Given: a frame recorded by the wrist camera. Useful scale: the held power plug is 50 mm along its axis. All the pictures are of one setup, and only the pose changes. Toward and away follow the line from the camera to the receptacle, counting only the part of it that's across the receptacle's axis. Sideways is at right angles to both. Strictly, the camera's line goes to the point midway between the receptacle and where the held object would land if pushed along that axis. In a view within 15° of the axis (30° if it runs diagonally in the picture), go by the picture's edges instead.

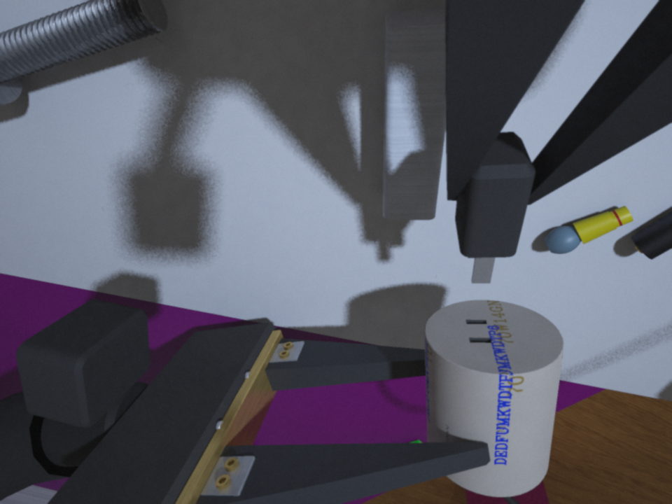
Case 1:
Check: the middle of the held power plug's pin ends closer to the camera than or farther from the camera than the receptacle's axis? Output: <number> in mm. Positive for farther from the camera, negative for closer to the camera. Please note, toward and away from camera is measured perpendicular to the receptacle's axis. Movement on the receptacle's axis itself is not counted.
-1.5

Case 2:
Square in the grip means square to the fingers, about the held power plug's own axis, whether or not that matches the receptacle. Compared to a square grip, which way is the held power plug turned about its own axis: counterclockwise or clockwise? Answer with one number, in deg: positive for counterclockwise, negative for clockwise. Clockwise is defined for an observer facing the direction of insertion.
-3
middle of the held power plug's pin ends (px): (478, 269)
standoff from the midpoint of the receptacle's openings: 27.6 mm

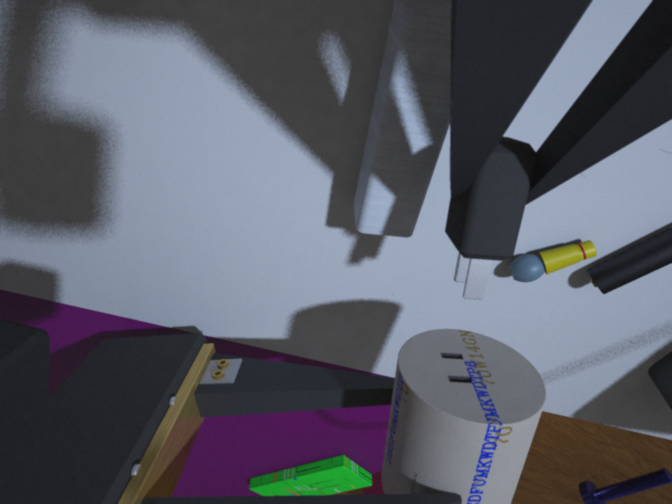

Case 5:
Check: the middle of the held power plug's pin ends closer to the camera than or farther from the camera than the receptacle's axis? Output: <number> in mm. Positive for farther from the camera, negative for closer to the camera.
5.0

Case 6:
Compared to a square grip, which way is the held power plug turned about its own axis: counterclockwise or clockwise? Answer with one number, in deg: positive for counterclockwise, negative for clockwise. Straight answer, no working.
0
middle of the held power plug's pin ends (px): (467, 290)
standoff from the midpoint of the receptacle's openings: 28.7 mm

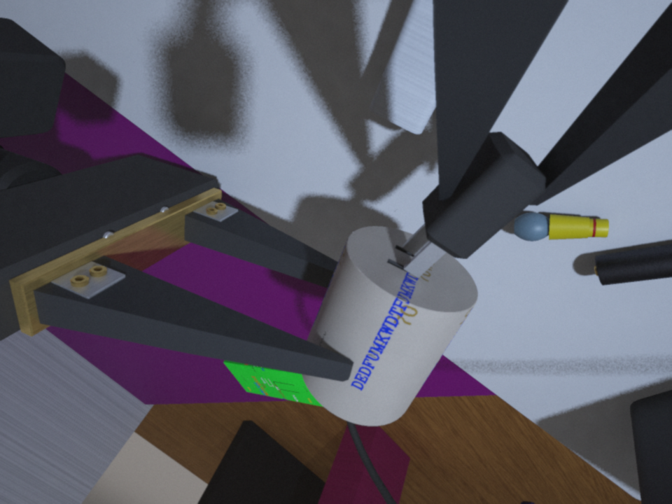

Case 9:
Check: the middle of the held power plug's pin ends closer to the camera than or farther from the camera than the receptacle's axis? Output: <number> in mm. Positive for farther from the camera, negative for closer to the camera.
-3.1

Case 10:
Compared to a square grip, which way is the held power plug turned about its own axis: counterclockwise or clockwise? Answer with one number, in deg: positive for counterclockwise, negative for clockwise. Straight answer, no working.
-4
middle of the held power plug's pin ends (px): (409, 261)
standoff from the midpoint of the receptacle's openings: 1.6 mm

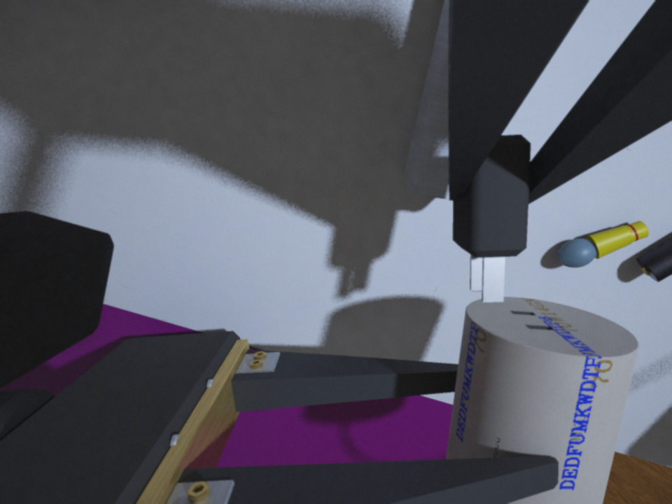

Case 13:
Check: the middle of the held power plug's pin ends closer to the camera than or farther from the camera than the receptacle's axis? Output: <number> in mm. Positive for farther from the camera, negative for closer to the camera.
-6.8

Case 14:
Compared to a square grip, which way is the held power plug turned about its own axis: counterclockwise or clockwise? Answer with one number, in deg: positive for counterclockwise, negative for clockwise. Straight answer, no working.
0
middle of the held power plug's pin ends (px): (485, 296)
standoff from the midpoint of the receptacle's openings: 7.3 mm
